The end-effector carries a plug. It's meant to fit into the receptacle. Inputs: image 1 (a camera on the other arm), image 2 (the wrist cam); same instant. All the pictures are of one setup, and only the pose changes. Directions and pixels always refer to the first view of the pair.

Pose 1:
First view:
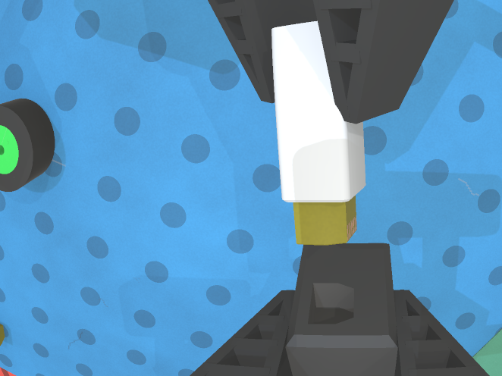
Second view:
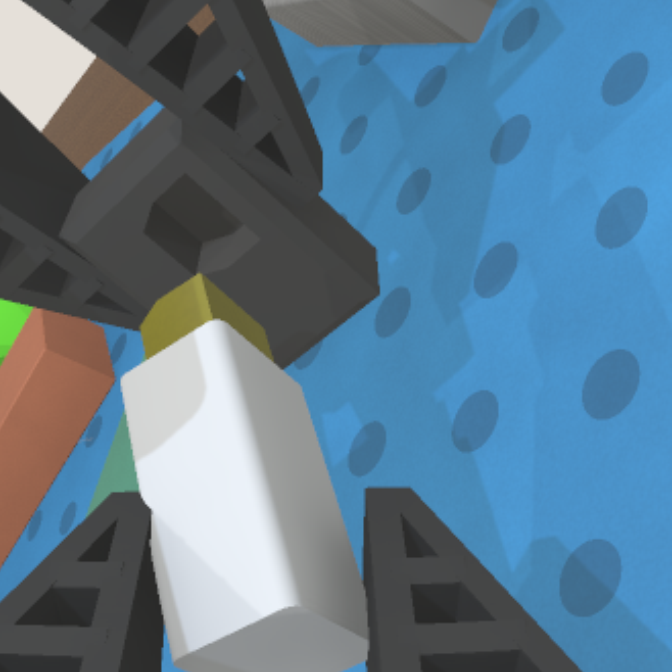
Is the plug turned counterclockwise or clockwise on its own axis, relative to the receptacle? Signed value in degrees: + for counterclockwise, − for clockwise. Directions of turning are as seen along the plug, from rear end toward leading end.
-11
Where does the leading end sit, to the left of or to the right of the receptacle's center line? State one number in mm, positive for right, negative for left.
0.6
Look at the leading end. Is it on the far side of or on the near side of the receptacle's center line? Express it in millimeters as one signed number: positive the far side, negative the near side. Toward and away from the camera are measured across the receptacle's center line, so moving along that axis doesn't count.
3.2
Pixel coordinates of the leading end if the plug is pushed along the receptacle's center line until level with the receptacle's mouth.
(333, 293)

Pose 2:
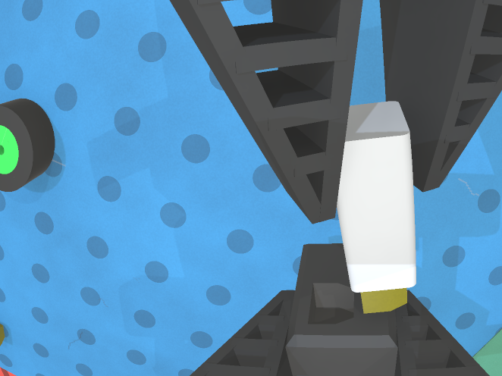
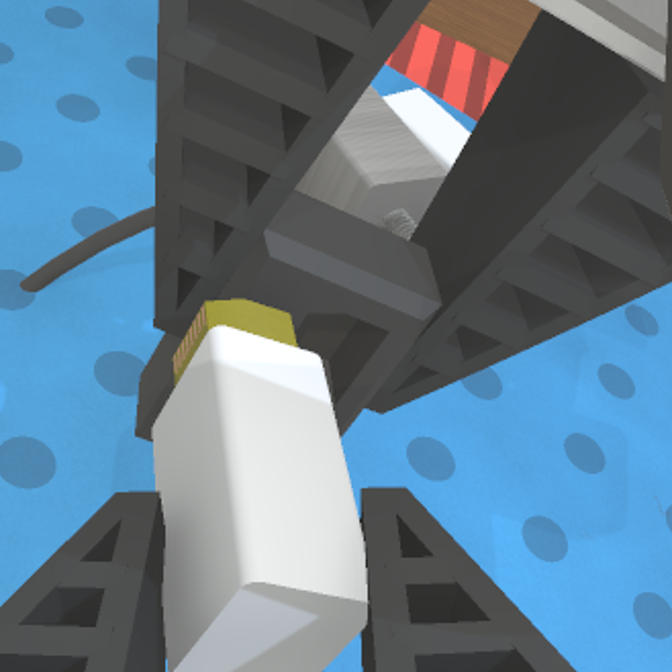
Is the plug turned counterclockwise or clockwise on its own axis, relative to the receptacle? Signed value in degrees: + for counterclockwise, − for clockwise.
1
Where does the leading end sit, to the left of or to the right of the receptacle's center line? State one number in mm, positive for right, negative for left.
13.7
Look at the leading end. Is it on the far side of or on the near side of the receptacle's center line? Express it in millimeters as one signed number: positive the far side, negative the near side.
2.2
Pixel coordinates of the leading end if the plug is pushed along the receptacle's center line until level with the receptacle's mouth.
(384, 295)

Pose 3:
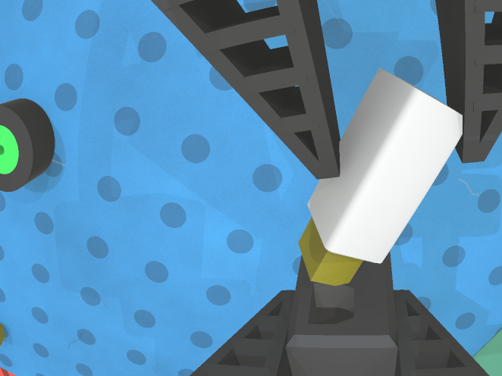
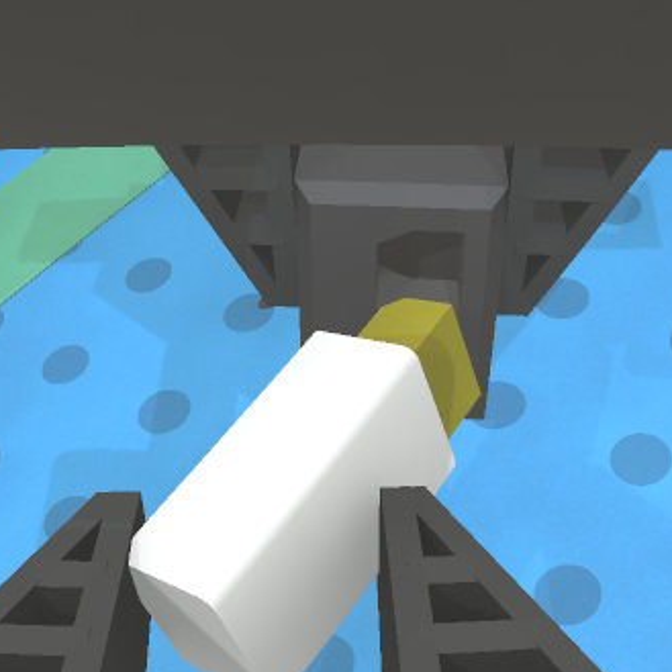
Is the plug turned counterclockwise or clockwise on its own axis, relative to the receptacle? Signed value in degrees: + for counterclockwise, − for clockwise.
18
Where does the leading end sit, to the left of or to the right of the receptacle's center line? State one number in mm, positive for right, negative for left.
-1.3
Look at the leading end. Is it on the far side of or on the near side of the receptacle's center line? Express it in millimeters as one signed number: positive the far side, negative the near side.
1.8
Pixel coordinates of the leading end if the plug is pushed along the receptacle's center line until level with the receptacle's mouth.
(326, 298)

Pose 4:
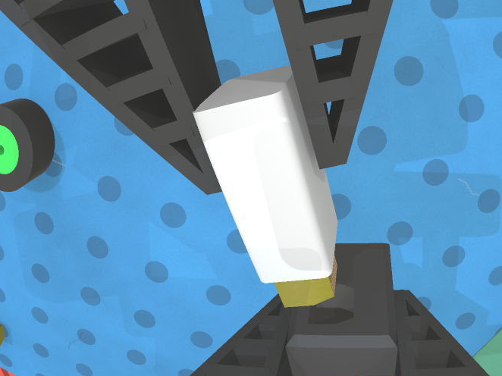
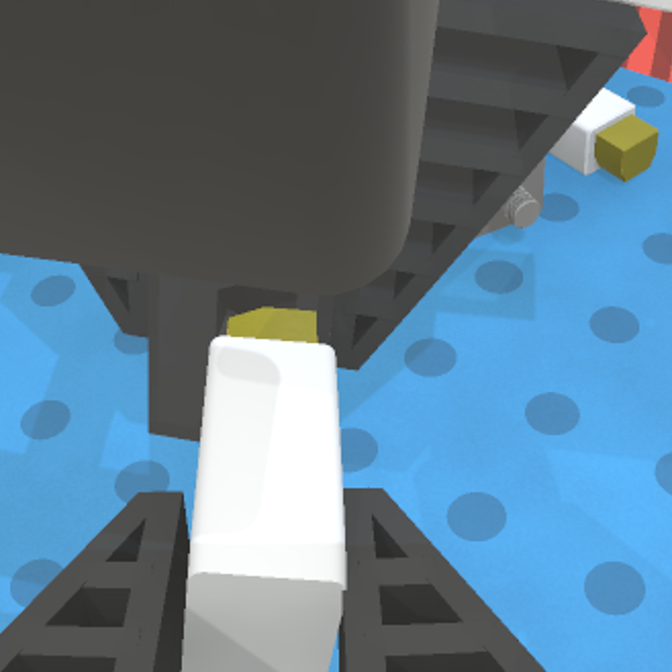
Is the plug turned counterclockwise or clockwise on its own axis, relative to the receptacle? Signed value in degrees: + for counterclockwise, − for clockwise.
-1
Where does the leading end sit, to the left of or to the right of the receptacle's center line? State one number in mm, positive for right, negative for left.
-4.3
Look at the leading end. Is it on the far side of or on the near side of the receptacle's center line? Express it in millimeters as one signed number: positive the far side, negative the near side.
-4.4
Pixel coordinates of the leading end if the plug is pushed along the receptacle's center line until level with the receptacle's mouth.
(316, 316)

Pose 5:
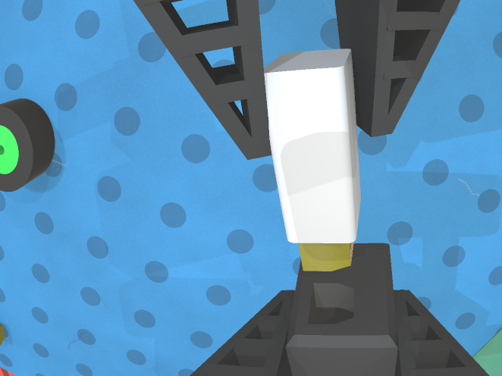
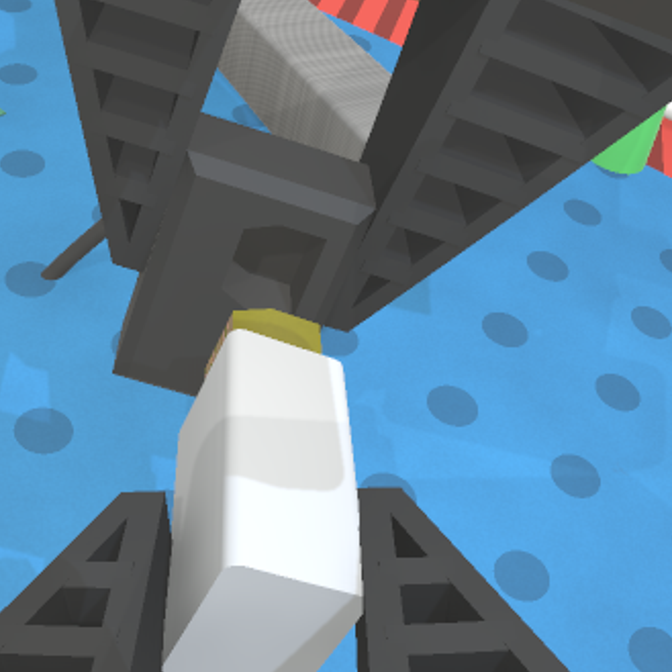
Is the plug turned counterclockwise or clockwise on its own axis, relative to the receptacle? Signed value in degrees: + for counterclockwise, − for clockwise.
-4
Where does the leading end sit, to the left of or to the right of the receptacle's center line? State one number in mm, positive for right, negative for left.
0.6
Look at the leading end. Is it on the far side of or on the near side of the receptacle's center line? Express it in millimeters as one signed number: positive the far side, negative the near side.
4.7
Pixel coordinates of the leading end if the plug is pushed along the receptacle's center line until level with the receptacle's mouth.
(333, 289)

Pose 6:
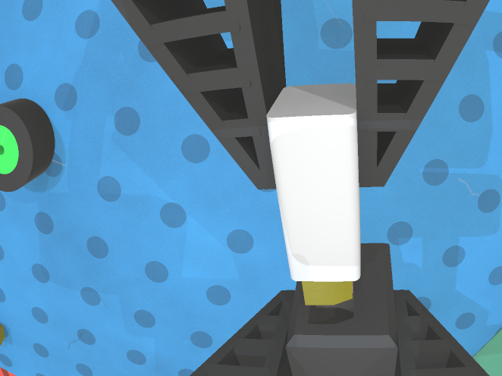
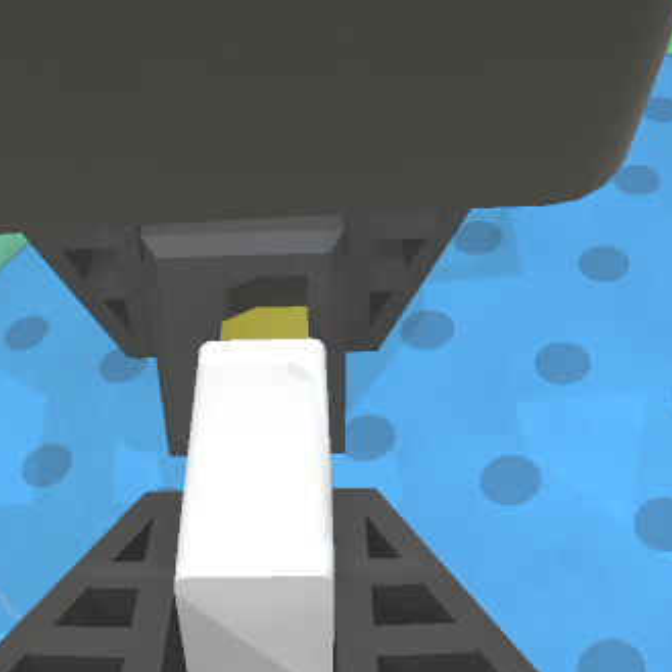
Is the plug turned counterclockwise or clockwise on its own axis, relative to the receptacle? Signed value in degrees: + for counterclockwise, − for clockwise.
0
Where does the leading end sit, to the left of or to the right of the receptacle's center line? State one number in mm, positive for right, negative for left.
0.0
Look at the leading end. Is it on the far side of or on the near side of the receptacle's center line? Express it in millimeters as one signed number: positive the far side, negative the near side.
0.0
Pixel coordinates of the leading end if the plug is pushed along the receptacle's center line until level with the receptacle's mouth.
(332, 302)
